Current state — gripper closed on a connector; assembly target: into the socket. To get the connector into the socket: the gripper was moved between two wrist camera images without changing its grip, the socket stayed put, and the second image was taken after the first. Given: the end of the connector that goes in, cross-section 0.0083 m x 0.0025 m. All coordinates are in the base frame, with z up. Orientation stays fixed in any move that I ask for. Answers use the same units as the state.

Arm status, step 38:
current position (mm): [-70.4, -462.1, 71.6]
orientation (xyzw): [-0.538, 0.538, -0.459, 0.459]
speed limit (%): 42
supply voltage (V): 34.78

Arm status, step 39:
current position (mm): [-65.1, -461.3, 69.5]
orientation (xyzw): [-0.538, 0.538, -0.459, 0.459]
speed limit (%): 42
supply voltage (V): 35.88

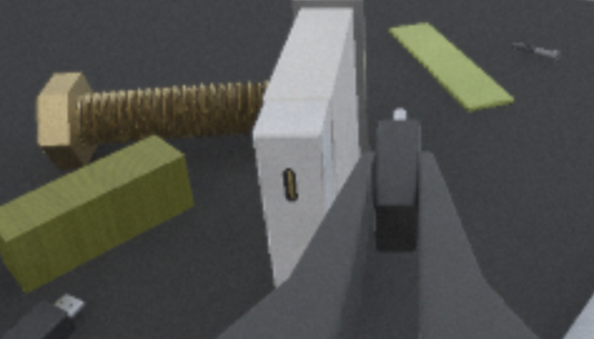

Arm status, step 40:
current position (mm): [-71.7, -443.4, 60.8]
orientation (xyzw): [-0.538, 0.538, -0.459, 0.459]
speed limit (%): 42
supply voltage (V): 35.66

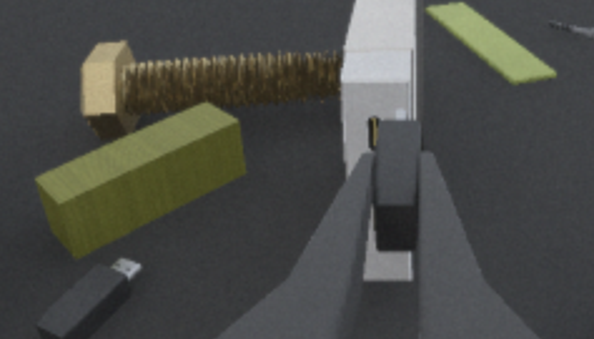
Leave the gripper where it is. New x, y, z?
[-71.7, -443.4, 60.8]
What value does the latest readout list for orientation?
[-0.538, 0.538, -0.459, 0.459]
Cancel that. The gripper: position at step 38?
[-70.4, -462.1, 71.6]
